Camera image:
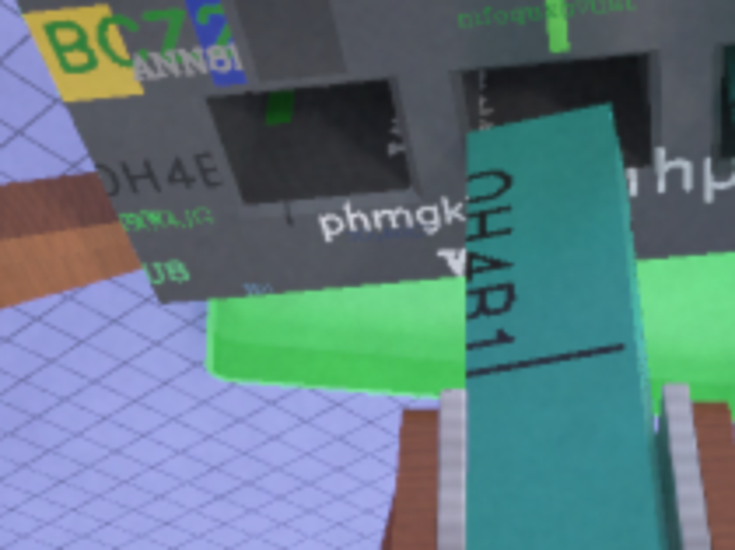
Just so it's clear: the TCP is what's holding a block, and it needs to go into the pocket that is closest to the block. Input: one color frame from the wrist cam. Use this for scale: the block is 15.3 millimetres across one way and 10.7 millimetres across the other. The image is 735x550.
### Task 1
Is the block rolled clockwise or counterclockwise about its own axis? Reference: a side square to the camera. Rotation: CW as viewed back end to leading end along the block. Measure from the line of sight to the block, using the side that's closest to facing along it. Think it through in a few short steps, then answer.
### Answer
Across its leading end, its midline runs from [480, 170] to [618, 142]
Square to the camera, that would run from [478, 161] to [619, 152]
So it's rolled about 10° counterclockwise
Final answer: Counterclockwise

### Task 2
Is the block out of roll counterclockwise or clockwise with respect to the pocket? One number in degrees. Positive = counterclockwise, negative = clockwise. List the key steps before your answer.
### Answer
Across its leading end, its midline runs from [480, 170] to [618, 142]
Matched to the pocket, that would run from [478, 163] to [619, 150]
So it's rolled about 7° counterclockwise
Final answer: 7

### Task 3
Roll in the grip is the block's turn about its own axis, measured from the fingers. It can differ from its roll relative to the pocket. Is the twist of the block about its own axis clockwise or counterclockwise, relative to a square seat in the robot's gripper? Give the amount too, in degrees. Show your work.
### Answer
Across its leading end, its midline runs from [480, 170] to [618, 142]
Square in the fingers, that would run from [477, 158] to [619, 155]
So it's rolled about 12° counterclockwise
Final answer: 12° counterclockwise

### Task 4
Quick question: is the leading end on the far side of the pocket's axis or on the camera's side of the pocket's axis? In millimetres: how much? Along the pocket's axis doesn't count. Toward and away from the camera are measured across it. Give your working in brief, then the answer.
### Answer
Leading end at [548, 156], pocket at [560, 127]
Gap along the axis ≈ 1.1 mm
Pushed straight in, it lands at [548, 150]
Its miss has a component of 21.9 px away from the camera
Scale that way ≈ 7.52 px/mm
Offset = 21.9 / 7.52 = 2.9 mm
Final answer: 2.9 mm to the far side

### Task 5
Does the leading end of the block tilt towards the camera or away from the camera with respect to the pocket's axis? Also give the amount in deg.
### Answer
1° away

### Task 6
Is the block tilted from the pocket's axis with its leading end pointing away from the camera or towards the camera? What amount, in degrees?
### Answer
1° away
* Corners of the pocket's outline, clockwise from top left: [460, 78], [649, 59], [652, 172], [479, 189]
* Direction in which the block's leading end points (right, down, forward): [-0.03, -0.77, 0.63]
